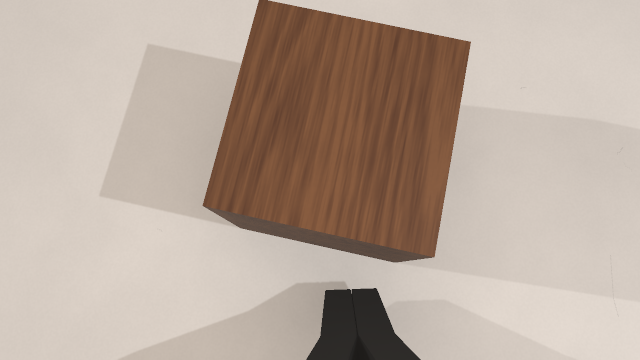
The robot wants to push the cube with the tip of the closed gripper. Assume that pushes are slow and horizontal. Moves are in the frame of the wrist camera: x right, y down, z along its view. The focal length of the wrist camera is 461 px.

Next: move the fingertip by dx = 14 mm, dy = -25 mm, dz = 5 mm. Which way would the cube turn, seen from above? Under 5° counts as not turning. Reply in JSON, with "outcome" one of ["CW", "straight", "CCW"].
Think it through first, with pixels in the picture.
The push goes from [351, 315] to [393, 230].
In the picture, it goes mostly up.
The center of mass is at [337, 150]. Projected to the push's height, it's at [334, 166].
The push's line passes right of the center of mass.
Pushing up, right of the center of mass, turns it counterclockwise.
Answer: {"outcome": "CCW"}

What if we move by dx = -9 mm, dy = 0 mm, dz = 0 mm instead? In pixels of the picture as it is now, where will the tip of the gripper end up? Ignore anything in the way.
[322, 315]

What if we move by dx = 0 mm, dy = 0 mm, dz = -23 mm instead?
[357, 342]
